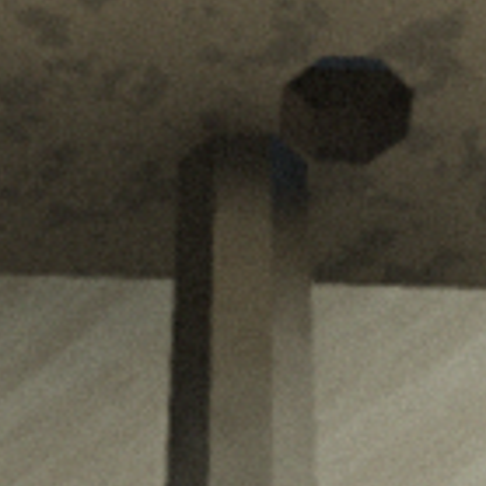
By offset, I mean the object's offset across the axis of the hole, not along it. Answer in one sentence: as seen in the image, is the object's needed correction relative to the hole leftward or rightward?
Its needed correction is rightward.

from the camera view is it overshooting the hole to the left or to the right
to the left

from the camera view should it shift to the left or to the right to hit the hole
to the right

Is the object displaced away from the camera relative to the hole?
Yes

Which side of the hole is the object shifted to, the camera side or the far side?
The far side, 4 mm.

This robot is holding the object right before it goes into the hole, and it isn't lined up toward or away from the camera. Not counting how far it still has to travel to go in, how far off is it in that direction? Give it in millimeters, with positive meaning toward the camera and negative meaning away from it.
-4 mm

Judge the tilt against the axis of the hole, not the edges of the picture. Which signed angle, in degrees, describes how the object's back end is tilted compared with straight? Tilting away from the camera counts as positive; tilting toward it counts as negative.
+4.2°

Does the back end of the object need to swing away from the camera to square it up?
No
